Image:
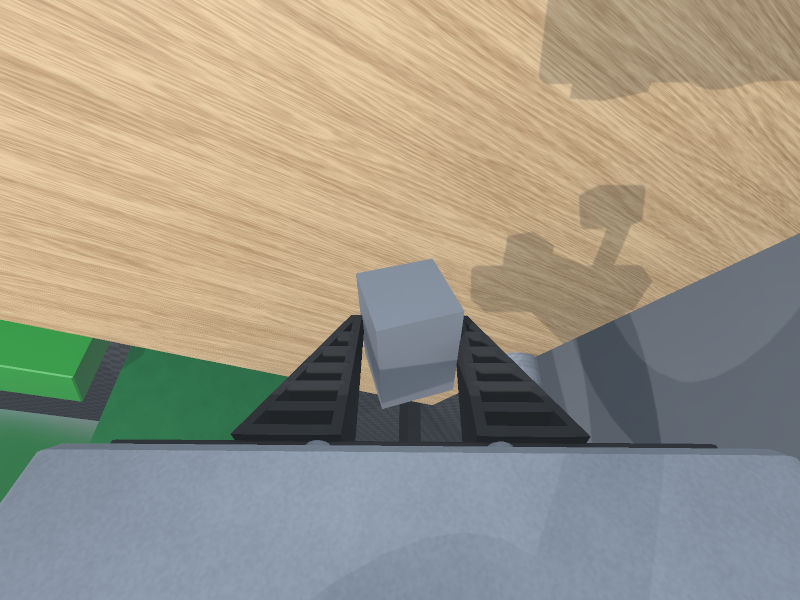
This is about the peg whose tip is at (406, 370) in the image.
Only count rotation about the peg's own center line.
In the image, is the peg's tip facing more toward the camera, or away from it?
away

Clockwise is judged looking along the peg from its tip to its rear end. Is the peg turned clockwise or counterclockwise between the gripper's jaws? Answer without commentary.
clockwise

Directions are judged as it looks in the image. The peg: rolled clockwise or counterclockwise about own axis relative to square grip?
counterclockwise
